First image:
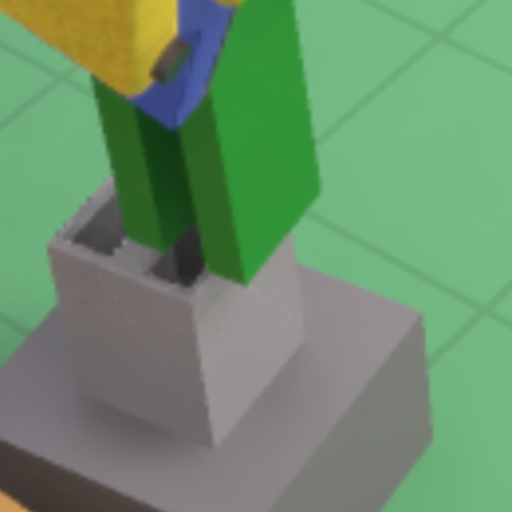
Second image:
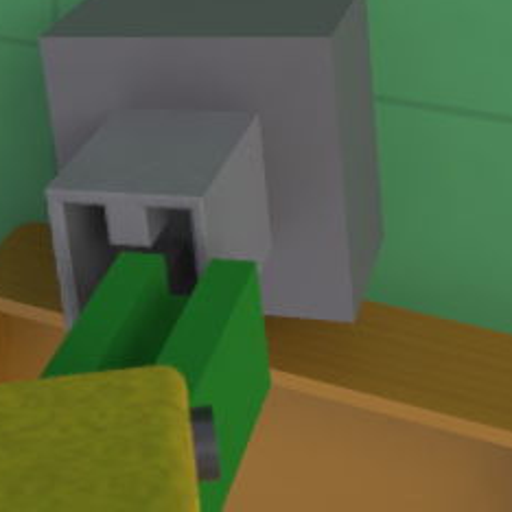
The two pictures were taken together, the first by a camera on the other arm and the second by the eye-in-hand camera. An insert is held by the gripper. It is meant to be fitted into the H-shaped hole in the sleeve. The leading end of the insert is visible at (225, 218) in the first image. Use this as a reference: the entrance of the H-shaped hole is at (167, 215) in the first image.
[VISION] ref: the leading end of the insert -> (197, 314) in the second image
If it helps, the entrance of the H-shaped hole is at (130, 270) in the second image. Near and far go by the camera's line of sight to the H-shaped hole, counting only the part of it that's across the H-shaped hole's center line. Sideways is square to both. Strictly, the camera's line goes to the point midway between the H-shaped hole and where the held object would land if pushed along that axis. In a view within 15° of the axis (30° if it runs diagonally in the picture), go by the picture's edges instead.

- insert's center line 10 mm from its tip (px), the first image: (214, 158)
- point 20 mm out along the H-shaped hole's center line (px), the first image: (146, 90)
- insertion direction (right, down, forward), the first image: [0.05, 0.72, 0.69]
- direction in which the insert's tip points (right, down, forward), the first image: [0.07, 0.69, 0.72]
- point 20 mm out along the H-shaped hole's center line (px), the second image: (67, 361)
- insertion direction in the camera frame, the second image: [0.36, -0.30, 0.88]
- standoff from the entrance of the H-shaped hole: 6 mm
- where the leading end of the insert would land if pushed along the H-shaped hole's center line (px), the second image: (211, 289)
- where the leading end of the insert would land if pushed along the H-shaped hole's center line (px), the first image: (230, 253)
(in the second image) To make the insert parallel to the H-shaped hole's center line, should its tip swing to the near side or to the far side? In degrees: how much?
2.2° to the far side
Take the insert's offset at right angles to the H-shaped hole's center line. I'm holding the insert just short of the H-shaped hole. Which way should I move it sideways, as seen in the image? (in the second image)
Left.
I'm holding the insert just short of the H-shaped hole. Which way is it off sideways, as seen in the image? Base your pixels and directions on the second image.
Right.
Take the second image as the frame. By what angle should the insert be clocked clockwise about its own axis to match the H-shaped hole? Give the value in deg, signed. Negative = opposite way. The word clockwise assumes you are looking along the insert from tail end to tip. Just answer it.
0.0
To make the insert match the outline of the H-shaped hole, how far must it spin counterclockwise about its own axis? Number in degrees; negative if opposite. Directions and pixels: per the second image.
0.0
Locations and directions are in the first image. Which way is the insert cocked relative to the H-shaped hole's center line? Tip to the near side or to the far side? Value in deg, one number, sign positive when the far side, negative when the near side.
2.1
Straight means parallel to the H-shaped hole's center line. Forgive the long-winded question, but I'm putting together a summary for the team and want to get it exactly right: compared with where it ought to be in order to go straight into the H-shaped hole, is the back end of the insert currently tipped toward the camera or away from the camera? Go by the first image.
Toward
